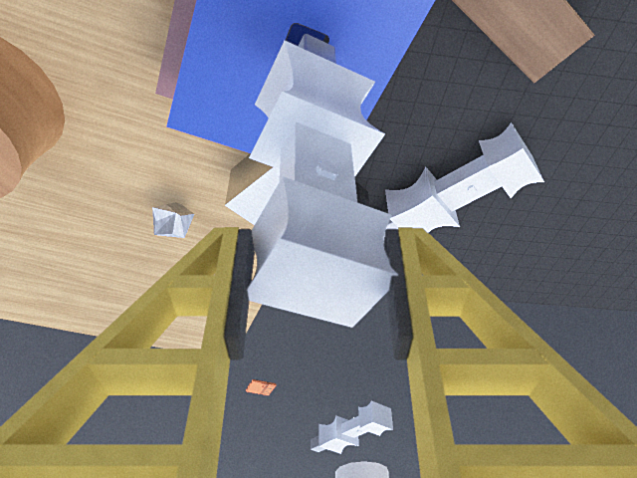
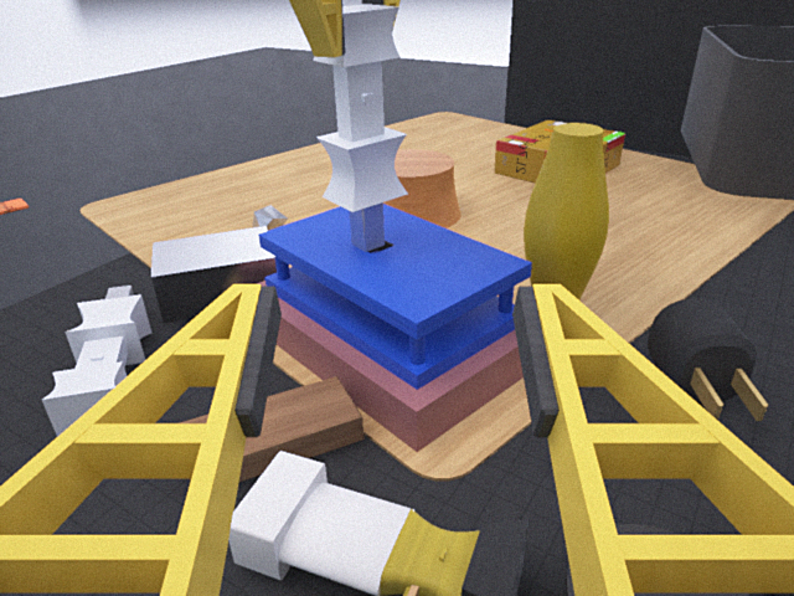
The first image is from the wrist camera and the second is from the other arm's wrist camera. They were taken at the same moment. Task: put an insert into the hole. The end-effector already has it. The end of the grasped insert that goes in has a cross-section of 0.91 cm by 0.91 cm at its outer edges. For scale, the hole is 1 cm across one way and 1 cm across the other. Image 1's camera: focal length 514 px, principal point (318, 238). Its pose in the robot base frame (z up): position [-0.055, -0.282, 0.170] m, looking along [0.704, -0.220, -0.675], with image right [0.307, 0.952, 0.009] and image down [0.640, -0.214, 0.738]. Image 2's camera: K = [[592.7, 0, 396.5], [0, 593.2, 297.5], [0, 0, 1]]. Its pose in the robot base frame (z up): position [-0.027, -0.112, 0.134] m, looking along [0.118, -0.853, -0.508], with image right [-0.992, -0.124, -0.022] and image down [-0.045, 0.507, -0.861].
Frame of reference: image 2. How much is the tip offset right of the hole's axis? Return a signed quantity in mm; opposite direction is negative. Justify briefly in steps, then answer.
Tip at (368, 244), hole at (374, 245)
Gap along the axis ≈ 0.9 mm
Pushed straight in, it lands at (368, 246)
Its miss has a component of 6.5 px left
Scale that way ≈ 2.75 px/mm
Offset = 6.5 / 2.75 = 2.4 mm
Answer: -2.4

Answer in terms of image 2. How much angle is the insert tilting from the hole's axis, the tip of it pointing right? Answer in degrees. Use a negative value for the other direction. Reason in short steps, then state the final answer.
Tip at (368, 244)
50 mm back along its center line: (359, 102)
If it were straight, that would be at (360, 102)
The difference has a component of 1.3 px left
At about 3.15 px/mm, that's 1.3 / 3.15 = 0.4 mm
Its tail end leans asin(0.4 / 50) = 0° that way
Answer: 0

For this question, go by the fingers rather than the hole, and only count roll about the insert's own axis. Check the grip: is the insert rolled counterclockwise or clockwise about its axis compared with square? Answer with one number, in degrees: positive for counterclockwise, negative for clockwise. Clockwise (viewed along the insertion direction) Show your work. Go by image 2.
Across its tip, its midline runs from (358, 248) to (377, 241)
Square in the fingers, that would run from (362, 249) to (373, 239)
So it's rolled about 26° clockwise
Answer: -26

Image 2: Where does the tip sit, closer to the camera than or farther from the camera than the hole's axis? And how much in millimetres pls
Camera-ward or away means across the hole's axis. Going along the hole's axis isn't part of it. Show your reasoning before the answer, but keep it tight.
Image 2: tip at (368, 244), hole at (374, 245)
Image 1: tip at (312, 54), hole at (304, 47)
Let g be the gap along the axis, d the offset away from image 2's camera, and s the offset to the right in image 2
s ≈ -2.4 mm
In image 2 it looks 0.3 mm out along the axis: 0.9 g + 0.43 d = 0.3
In image 1 it looks 2.3 mm across the axis (right is positive): -0.86 d - 0.51 s = 2.3
Solving: g = 0.9 mm, d = -1.3 mm
Answer: Closer, 1.3 mm

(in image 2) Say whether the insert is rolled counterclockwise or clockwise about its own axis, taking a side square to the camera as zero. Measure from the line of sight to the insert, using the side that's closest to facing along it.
Counterclockwise

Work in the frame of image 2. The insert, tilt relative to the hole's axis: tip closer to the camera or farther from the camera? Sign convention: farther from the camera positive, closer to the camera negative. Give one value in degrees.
1

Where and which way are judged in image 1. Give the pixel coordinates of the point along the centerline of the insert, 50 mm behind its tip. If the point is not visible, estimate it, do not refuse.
(316, 179)

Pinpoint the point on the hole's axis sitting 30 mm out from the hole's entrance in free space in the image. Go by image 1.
(303, 112)

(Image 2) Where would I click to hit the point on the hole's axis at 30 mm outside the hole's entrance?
(371, 164)

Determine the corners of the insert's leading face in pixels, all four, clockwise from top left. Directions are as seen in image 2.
(351, 244), (370, 237), (384, 244), (365, 252)

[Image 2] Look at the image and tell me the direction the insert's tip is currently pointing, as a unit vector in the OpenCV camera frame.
[0.03, 0.85, 0.52]

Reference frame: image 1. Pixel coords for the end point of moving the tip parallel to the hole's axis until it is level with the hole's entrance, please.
(312, 52)
